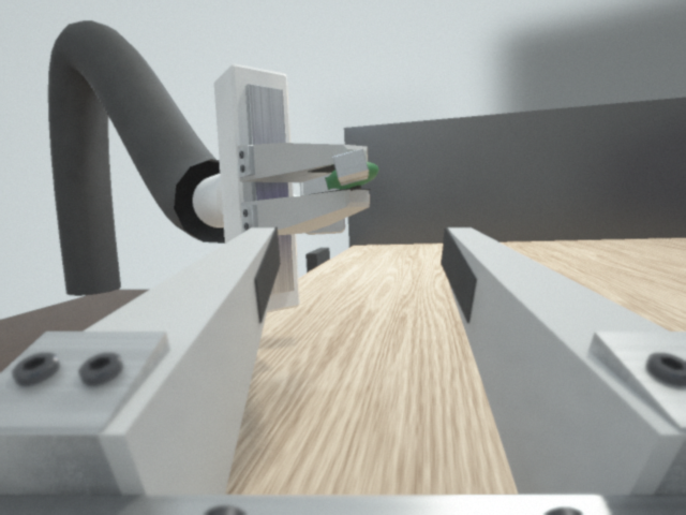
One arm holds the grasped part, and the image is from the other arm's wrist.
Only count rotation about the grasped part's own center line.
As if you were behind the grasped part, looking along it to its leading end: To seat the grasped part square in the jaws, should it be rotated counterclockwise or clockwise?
Counterclockwise
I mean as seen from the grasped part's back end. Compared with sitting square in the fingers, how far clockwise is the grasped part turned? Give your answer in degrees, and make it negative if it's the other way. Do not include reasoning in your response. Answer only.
+12
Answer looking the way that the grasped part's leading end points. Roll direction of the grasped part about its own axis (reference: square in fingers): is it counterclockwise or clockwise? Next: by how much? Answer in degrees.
Clockwise, 12°
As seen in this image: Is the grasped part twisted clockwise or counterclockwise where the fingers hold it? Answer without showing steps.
Counterclockwise
